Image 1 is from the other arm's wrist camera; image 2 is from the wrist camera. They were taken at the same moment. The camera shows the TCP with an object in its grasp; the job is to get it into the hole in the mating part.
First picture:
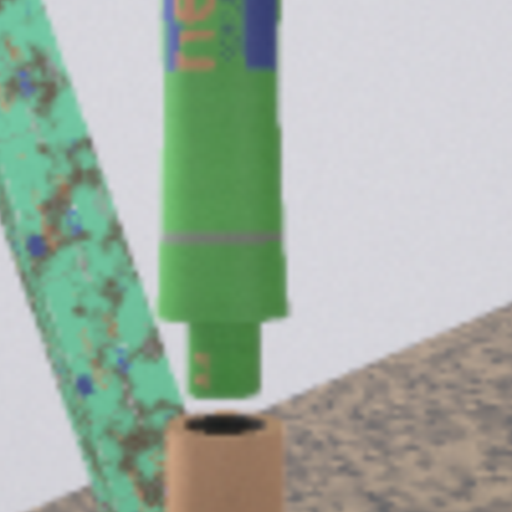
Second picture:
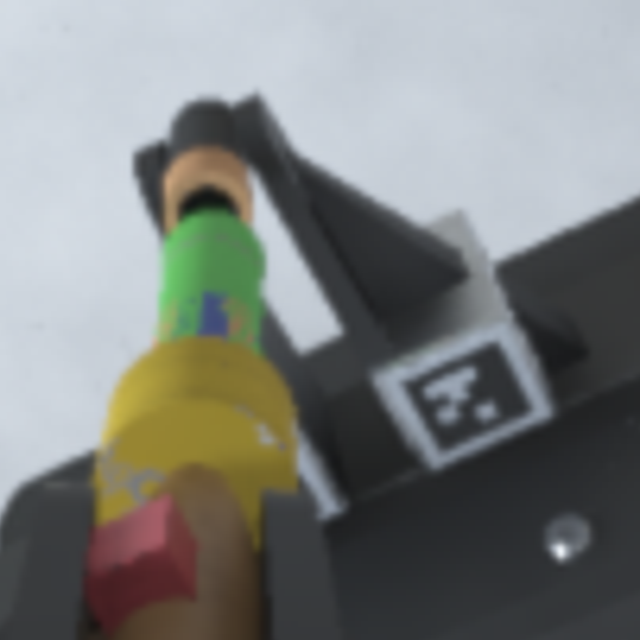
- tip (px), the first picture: [223, 394]
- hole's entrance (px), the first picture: [225, 424]
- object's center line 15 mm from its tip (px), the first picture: [222, 192]
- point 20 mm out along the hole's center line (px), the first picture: [224, 161]
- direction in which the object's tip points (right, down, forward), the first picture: [0.01, 1.00, -0.07]
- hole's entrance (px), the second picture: [208, 214]
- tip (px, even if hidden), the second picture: [215, 241]
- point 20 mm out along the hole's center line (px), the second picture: [208, 303]
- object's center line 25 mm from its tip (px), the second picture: [207, 348]
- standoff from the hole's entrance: 3 mm
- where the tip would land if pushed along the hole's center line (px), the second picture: [215, 230]
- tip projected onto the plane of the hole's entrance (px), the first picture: [223, 430]
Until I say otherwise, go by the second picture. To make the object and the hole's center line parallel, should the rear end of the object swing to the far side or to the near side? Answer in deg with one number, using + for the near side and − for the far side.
-3
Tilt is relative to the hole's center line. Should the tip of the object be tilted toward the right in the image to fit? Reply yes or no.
no
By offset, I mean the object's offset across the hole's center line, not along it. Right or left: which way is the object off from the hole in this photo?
It's off to the right.
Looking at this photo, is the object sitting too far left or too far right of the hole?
It's sitting too far right.
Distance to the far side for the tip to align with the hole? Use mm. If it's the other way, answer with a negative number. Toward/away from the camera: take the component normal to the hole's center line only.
-2
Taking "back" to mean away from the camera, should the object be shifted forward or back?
forward
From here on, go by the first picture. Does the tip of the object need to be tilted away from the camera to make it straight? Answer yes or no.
yes
